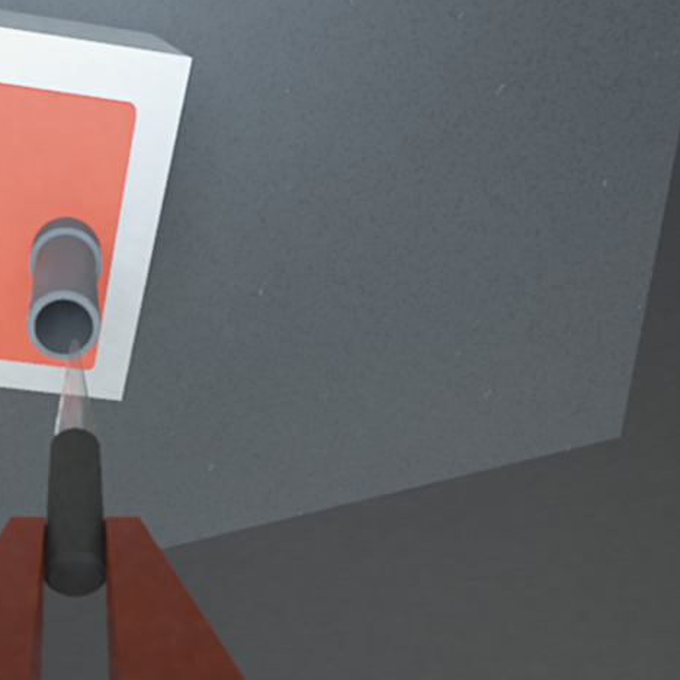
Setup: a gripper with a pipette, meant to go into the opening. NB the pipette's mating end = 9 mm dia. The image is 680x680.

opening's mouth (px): (63, 327)
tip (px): (75, 342)
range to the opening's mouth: 17.9 cm
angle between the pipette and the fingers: 0°
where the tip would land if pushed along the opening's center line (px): (75, 327)
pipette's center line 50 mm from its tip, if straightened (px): (75, 453)

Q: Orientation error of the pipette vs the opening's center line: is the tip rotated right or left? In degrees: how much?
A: 0°
